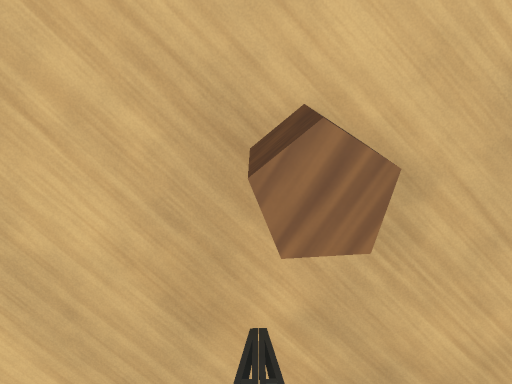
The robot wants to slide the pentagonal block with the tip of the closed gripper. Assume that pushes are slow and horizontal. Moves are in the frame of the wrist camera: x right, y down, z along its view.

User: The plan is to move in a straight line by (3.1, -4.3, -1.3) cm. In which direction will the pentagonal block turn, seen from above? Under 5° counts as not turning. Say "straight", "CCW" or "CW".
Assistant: CCW

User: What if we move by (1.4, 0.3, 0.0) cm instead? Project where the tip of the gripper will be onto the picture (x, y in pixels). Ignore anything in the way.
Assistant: (297, 344)
